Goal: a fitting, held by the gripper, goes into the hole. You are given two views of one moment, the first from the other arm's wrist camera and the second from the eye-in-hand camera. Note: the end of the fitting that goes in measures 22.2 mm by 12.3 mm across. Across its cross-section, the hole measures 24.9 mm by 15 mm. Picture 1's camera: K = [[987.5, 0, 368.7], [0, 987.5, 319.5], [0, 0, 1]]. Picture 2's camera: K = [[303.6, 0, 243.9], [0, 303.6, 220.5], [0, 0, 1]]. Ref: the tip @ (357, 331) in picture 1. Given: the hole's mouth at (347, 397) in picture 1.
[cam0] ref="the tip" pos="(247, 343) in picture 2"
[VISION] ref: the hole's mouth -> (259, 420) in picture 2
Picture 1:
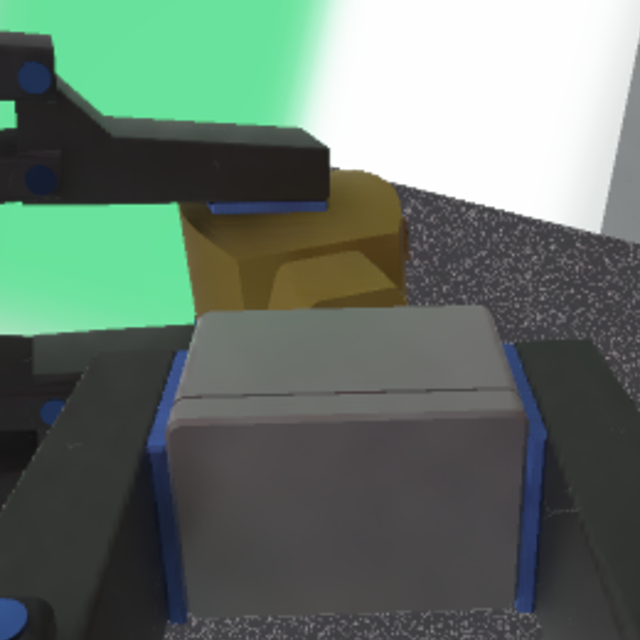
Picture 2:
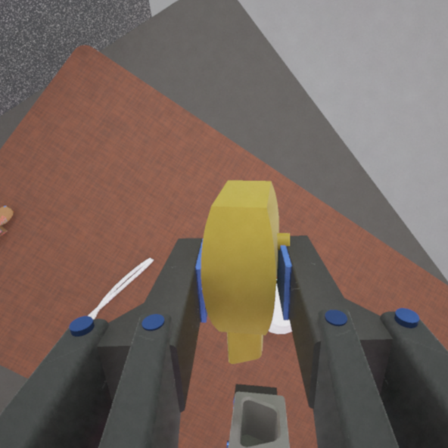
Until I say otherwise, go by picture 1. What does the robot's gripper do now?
Swing the fitting's back end 16.1° right and 3.1° toward the camera, pivoting on its tip. Roll it 3.5° counterclockwise, as seen from its back end. Move the fitting 2 mm left and 7 mm toward the camera. Then slide it straight in.
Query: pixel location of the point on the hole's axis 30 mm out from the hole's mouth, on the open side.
(344, 294)
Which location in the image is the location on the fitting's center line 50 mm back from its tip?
(280, 239)
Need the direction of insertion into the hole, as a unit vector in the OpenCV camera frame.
[0.03, 0.42, -0.91]
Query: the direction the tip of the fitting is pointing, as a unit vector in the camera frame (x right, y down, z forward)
[0.31, 0.34, -0.89]
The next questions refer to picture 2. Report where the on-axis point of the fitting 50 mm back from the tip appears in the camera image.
(245, 233)
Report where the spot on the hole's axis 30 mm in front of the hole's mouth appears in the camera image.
(264, 352)
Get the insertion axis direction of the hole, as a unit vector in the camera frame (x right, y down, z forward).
[-0.06, 0.99, 0.13]
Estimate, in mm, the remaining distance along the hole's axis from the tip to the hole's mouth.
32 mm
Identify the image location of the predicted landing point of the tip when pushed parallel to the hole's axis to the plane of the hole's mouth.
(243, 415)
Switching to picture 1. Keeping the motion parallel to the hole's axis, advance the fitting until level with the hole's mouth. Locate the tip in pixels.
(363, 447)
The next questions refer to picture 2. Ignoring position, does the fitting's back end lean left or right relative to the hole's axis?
left
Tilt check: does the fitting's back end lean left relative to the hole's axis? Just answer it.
yes
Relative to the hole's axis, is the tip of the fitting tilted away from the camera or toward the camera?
away
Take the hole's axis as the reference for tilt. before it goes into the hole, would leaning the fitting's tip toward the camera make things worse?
no
